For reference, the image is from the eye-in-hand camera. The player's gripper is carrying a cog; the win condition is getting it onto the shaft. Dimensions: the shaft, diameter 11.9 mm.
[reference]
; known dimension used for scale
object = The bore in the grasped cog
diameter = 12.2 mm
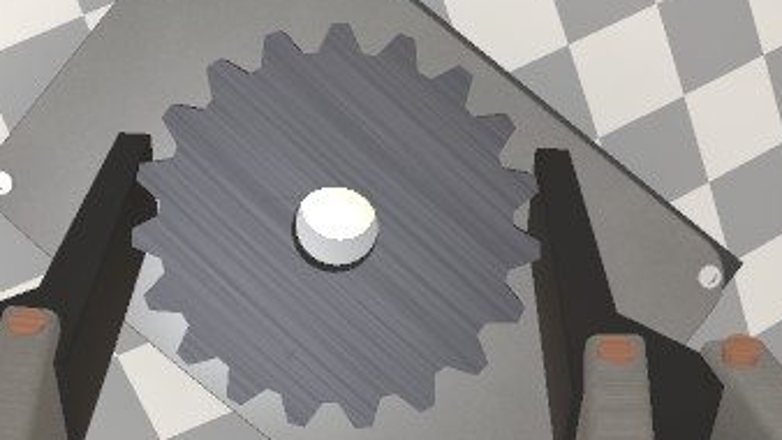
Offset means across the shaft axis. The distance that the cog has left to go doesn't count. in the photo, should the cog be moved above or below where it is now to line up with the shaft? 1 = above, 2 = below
1
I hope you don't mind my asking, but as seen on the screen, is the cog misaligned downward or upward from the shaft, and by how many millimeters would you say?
Downward, 2.3 mm
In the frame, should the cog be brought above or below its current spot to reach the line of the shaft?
Above
